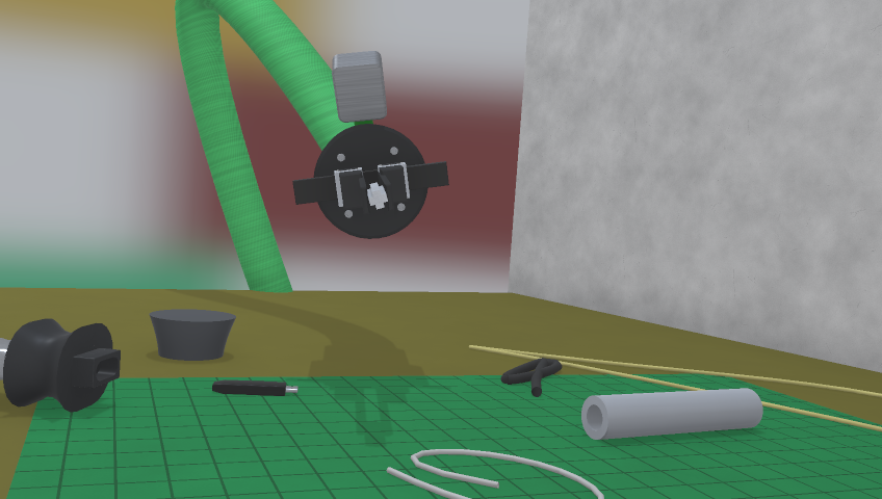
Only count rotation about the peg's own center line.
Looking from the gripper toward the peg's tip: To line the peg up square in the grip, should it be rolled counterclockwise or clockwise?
counterclockwise
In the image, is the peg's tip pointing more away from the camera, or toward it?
toward
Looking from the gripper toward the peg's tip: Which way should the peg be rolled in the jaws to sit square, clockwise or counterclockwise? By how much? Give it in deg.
counterclockwise, 8°
